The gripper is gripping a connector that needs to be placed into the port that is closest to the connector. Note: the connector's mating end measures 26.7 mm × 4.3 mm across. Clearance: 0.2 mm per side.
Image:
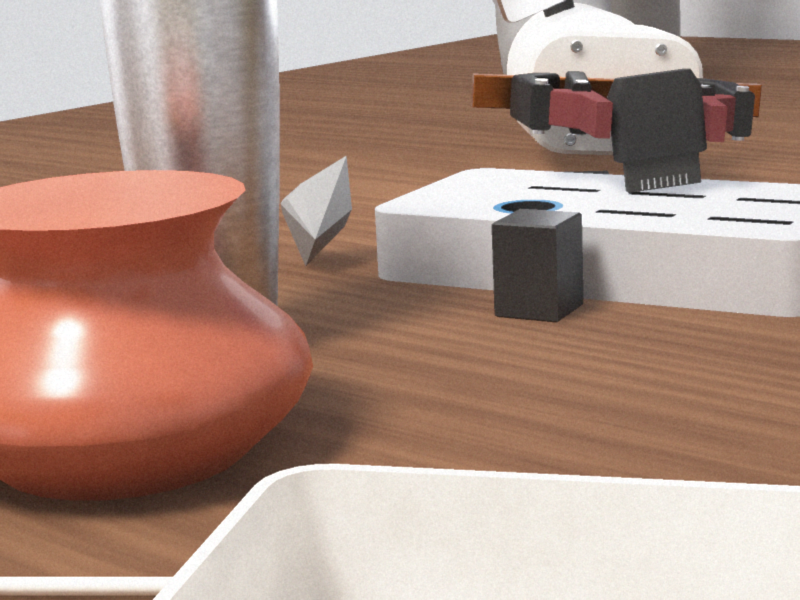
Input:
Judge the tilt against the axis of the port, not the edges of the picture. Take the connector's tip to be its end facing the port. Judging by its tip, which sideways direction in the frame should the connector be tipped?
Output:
Left

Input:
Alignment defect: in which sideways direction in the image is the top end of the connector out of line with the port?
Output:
Left

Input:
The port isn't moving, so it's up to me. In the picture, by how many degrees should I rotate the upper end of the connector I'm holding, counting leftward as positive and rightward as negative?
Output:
-5°

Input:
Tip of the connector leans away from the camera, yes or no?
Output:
No

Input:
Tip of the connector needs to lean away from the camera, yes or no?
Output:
Yes

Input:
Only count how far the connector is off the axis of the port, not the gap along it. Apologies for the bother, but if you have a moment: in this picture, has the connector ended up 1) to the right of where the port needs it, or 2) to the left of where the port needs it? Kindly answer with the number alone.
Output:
2
